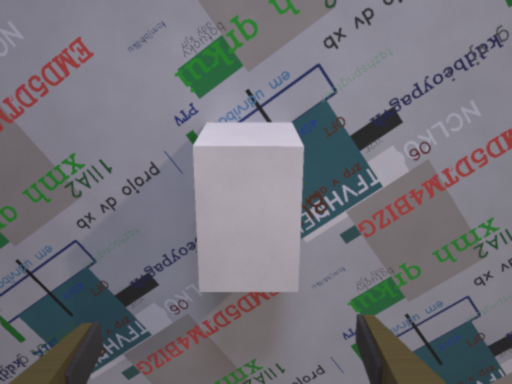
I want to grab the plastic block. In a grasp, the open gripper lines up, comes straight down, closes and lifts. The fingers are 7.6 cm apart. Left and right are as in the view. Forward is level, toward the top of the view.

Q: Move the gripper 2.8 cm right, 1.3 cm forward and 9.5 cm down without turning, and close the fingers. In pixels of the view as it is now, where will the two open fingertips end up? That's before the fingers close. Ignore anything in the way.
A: (219, 190) and (371, 186)

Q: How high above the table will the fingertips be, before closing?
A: 1.9 cm

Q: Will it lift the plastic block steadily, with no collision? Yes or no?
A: No

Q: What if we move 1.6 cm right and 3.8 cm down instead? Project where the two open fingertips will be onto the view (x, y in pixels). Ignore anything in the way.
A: (176, 270) and (374, 264)

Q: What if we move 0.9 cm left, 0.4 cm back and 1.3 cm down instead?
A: (87, 319) and (317, 312)
